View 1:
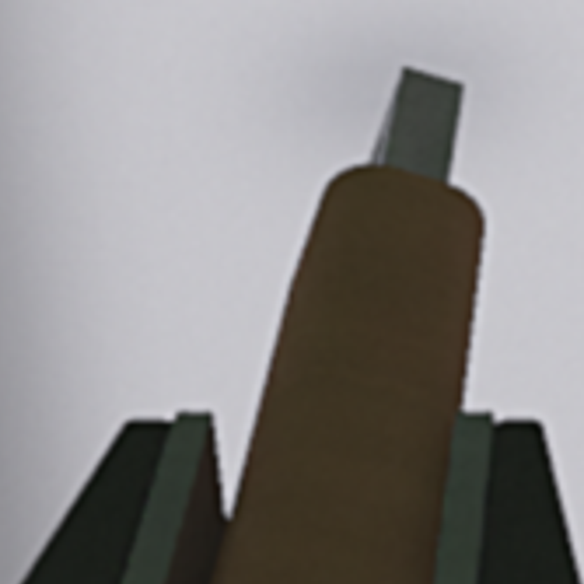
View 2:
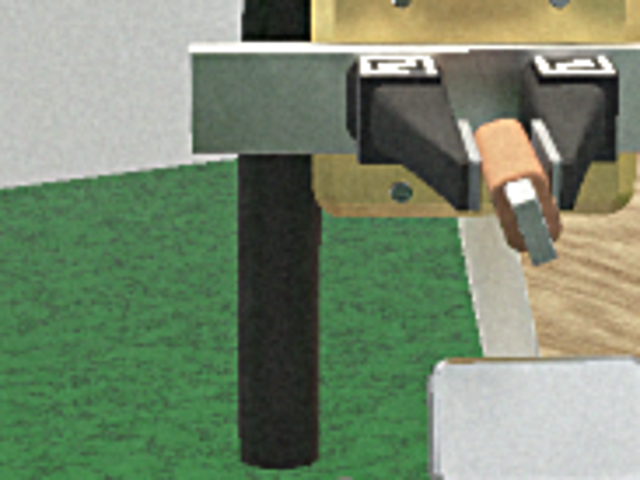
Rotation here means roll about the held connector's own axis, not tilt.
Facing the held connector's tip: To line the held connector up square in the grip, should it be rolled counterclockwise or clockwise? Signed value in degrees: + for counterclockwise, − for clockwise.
-20
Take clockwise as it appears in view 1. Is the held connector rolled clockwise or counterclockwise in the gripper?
Clockwise
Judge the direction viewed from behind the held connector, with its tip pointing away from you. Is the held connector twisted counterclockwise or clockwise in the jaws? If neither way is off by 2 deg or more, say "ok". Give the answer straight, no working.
Clockwise
